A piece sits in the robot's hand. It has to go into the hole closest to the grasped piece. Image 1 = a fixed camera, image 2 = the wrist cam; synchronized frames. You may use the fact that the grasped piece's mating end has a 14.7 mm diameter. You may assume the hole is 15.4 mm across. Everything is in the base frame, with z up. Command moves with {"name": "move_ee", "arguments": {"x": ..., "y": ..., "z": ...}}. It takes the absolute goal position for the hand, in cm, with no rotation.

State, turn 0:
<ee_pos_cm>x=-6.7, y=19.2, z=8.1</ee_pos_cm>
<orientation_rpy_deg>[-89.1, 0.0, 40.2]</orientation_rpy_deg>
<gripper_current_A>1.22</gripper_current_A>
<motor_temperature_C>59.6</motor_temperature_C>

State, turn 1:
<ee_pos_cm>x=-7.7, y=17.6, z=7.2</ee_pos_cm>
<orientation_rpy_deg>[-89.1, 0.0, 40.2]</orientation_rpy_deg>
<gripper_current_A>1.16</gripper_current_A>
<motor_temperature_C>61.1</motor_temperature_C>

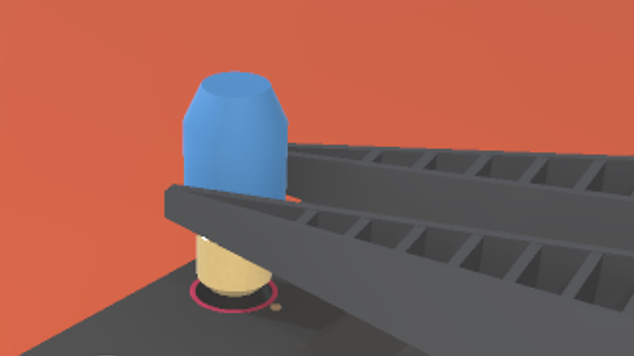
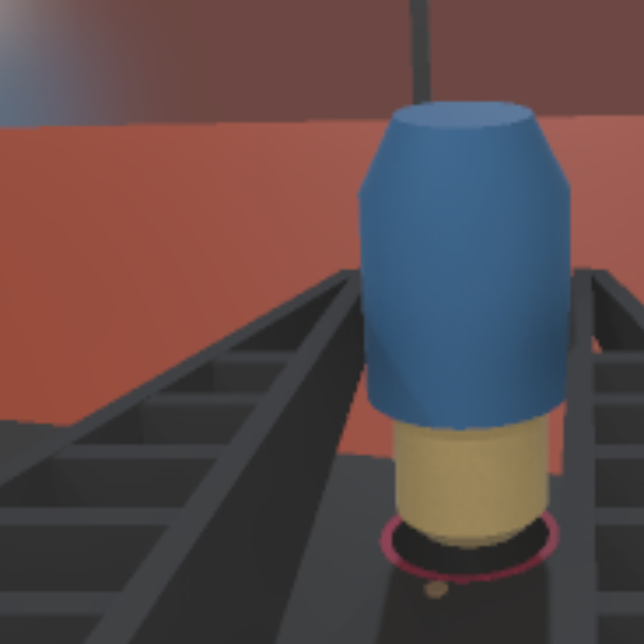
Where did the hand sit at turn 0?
x=-6.7, y=19.2, z=8.1

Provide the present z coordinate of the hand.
7.2 cm
